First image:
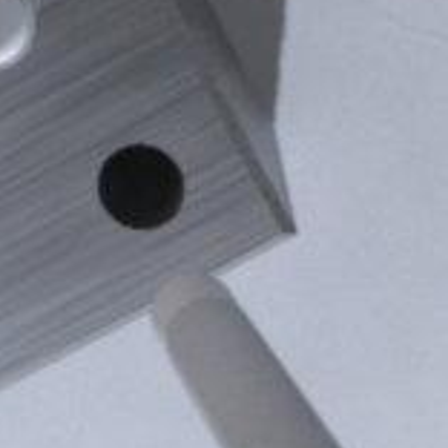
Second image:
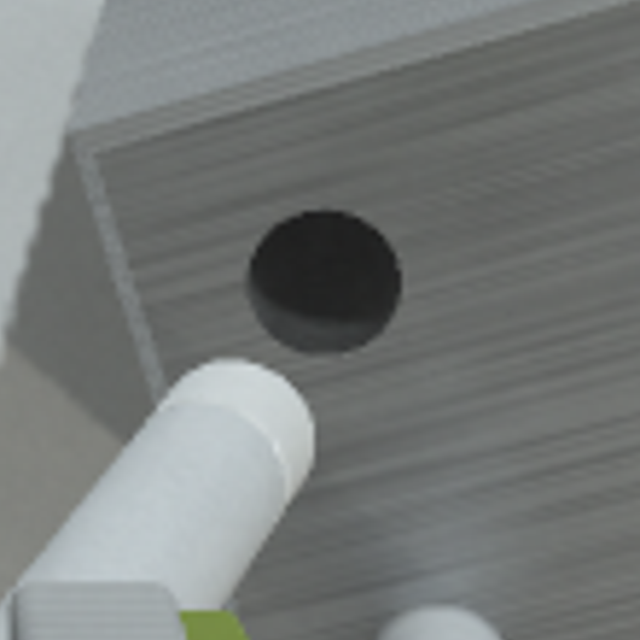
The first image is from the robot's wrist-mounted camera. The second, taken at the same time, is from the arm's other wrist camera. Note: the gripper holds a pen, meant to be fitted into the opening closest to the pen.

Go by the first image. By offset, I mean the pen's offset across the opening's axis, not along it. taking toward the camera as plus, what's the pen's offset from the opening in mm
-1.5 mm

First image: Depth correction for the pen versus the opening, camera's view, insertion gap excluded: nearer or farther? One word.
nearer

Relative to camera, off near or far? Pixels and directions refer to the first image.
Far

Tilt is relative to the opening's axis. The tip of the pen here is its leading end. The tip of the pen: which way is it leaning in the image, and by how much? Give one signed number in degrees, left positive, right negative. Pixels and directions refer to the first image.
12.0°

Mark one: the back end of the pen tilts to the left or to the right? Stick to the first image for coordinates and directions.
right

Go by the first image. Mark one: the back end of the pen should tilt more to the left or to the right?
left

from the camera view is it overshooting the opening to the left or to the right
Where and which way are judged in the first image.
to the right

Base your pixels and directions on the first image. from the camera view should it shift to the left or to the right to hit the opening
to the left

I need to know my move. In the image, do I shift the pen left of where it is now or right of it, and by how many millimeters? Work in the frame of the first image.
Left of it, 5.1 mm
